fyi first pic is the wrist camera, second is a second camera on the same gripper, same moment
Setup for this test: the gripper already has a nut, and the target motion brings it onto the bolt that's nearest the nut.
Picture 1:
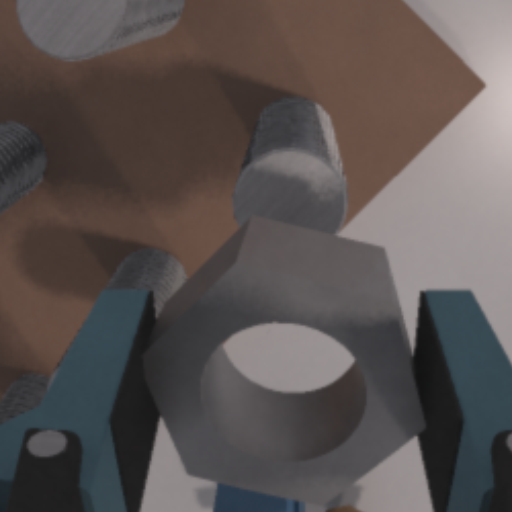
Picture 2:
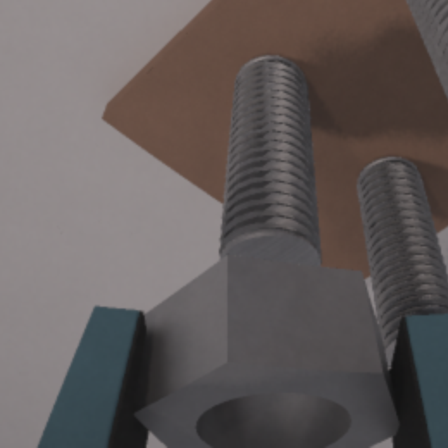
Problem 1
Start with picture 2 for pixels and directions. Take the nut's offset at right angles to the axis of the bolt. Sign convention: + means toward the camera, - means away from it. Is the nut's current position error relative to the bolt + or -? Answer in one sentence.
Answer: The error is +.
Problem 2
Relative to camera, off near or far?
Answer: Near
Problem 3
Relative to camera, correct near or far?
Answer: Far
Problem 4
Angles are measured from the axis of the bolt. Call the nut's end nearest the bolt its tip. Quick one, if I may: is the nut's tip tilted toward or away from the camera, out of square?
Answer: Away
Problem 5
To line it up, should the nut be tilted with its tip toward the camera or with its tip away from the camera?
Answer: Tilt it 2° with its tip toward the camera.
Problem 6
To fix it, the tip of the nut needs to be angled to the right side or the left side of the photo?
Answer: It needs to be angled to the right side.
